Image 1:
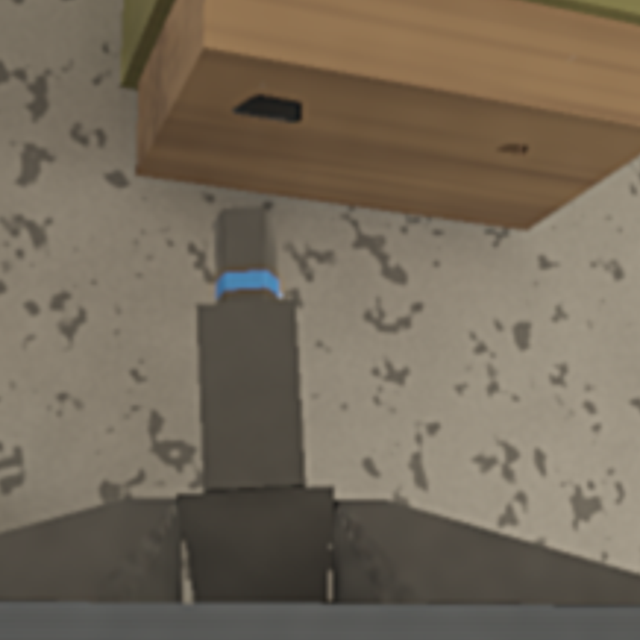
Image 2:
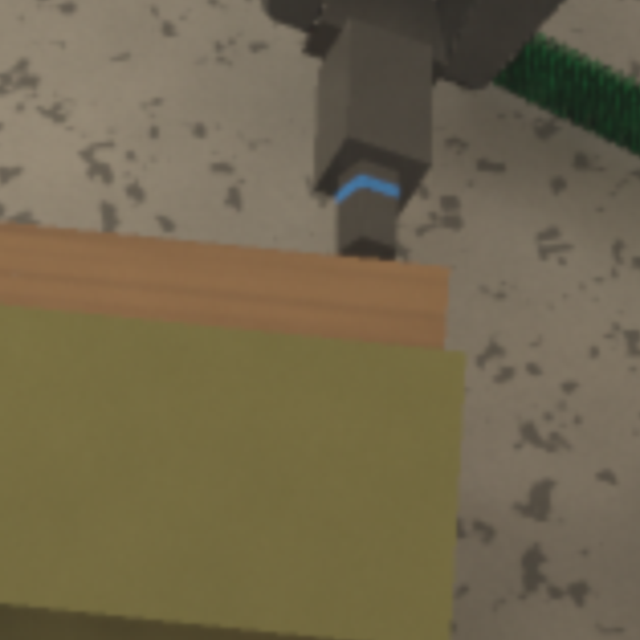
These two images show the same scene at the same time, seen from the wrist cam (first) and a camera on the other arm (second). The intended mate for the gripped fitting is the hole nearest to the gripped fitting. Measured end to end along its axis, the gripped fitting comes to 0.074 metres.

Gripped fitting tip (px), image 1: (243, 213)
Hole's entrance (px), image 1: (271, 108)
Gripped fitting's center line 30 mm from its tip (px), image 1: (258, 519)
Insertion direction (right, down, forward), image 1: [0.01, -0.98, 0.22]
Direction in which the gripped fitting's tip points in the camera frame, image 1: [-0.05, -0.98, 0.20]
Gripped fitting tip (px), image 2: (371, 253)
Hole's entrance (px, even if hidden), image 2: (339, 322)
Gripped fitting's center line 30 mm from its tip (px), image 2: (374, 42)
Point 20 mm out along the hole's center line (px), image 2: (356, 170)
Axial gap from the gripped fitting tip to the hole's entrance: 10.7 mm
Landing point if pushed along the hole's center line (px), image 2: (363, 337)
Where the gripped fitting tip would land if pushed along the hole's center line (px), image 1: (244, 112)
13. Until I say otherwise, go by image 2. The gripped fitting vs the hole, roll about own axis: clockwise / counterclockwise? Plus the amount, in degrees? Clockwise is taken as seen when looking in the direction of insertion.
Counterclockwise, 21 degrees
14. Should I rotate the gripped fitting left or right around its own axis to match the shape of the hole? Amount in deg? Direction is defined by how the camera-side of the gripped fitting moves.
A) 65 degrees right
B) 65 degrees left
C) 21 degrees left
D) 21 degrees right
C
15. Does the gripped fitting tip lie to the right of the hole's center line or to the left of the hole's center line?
Right
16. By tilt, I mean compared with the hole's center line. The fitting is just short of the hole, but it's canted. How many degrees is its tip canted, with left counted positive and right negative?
-3°
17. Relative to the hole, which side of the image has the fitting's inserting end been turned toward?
Right
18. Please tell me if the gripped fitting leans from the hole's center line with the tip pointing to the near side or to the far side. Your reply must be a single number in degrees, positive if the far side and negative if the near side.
0
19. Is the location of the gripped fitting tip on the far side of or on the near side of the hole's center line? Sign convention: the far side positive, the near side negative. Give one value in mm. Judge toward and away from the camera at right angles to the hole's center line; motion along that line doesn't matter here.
+1.7
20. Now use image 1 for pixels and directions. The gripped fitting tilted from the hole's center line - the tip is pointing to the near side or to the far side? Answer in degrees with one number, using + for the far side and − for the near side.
-1
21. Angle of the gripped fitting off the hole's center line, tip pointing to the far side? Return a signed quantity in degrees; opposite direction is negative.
-1
